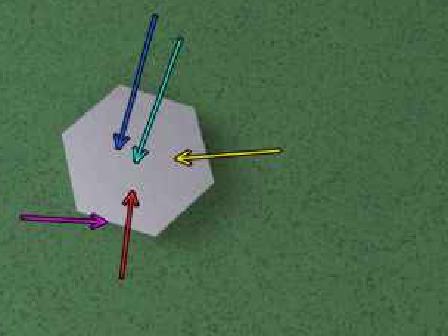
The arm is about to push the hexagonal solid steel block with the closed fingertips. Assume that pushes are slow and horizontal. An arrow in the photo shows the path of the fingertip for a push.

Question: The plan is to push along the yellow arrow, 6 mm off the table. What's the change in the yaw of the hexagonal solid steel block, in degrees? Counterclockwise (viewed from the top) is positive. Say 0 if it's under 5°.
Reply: 0
